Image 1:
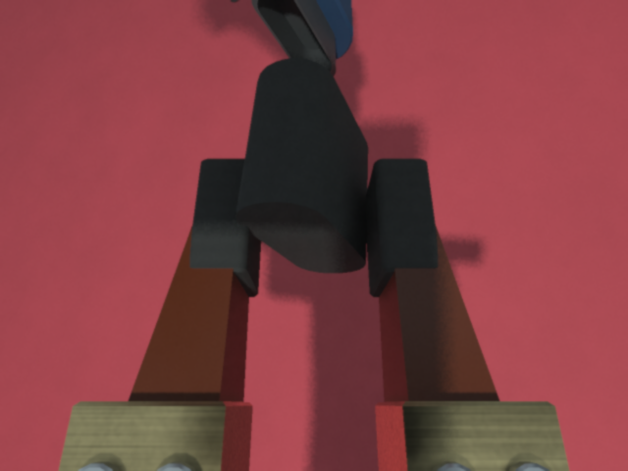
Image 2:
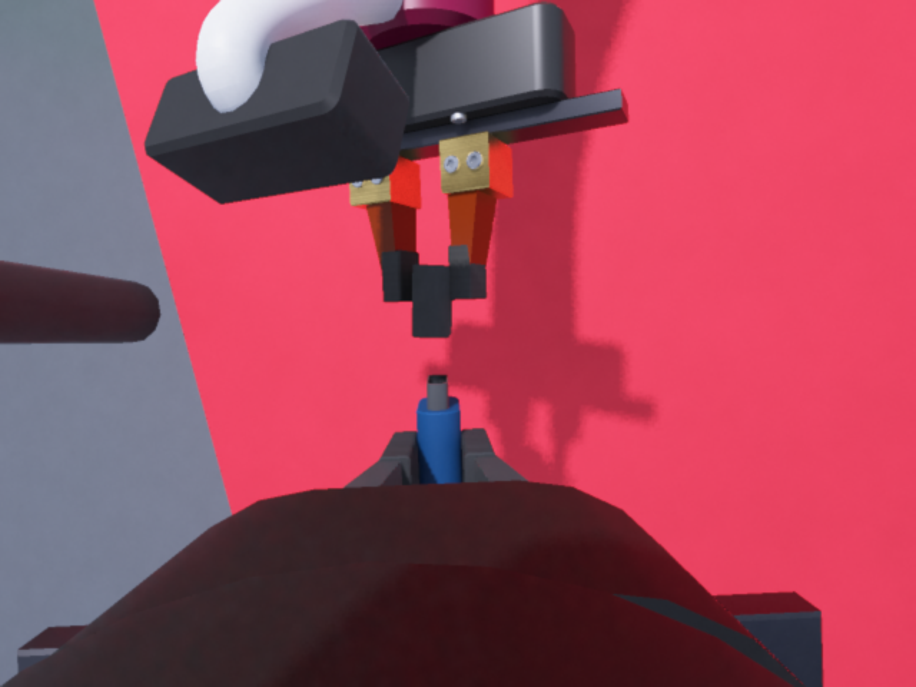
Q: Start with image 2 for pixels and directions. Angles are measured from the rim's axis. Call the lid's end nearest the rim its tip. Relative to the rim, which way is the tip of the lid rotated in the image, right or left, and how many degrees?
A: Left, 4 degrees

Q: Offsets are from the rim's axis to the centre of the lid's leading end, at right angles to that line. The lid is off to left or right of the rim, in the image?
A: Left

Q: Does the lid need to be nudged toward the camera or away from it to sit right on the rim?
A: Toward it
